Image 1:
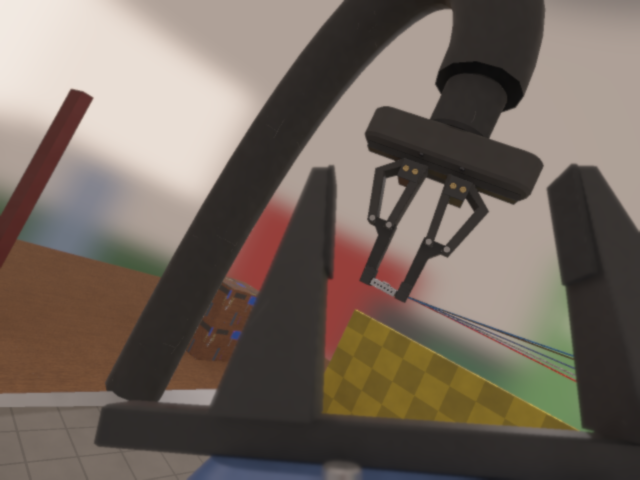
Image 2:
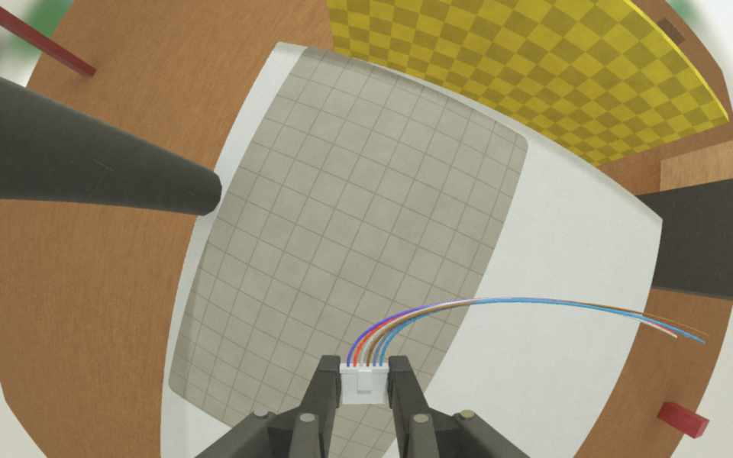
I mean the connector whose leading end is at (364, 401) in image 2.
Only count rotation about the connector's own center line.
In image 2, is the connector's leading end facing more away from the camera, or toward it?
away
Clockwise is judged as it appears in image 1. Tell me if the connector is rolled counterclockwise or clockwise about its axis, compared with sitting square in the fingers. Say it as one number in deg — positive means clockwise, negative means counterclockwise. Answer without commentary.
3.0
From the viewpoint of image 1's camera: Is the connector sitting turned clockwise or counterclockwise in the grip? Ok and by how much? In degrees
clockwise, 3.0°
